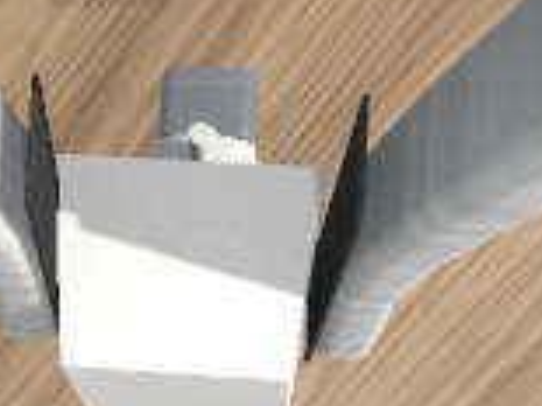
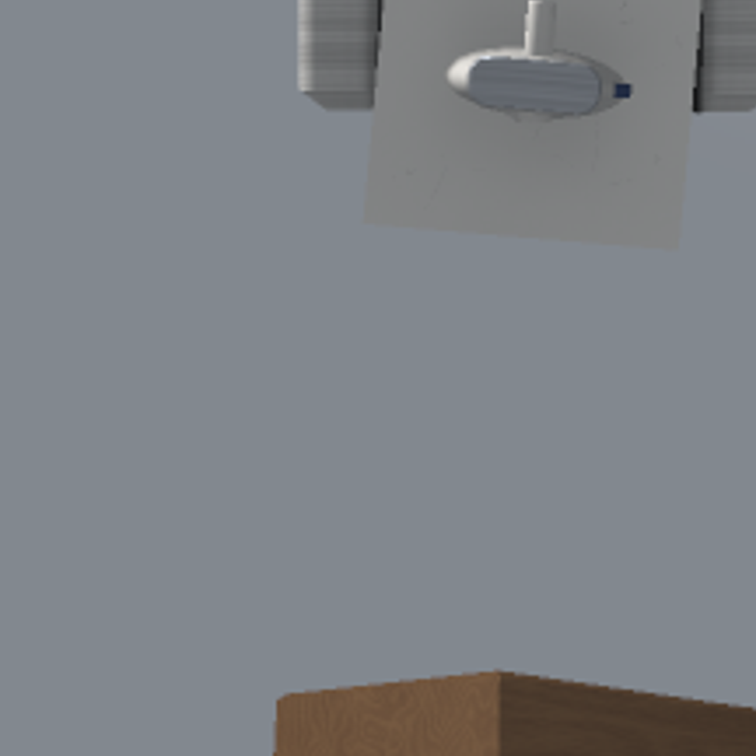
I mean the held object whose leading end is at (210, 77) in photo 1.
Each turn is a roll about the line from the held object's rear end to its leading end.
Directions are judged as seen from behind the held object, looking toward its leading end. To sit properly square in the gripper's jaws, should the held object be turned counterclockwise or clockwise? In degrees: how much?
Clockwise, 5°
